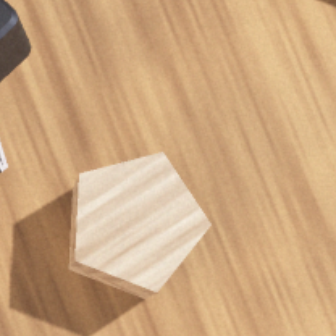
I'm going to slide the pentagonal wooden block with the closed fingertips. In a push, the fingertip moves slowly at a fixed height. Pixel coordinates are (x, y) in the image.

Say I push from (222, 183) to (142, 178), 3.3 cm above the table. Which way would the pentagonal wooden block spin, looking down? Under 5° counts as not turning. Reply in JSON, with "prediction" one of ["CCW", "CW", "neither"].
{"prediction": "CCW"}
